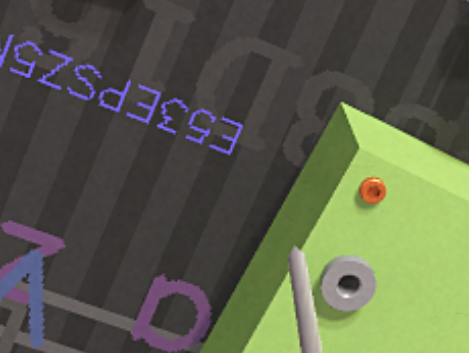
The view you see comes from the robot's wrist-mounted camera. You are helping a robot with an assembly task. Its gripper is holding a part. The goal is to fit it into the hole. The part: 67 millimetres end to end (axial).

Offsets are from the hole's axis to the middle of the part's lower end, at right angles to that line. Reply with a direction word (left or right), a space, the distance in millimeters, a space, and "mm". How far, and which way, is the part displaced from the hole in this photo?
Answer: left 7.2 mm
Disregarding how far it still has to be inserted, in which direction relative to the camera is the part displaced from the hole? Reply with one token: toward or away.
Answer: toward
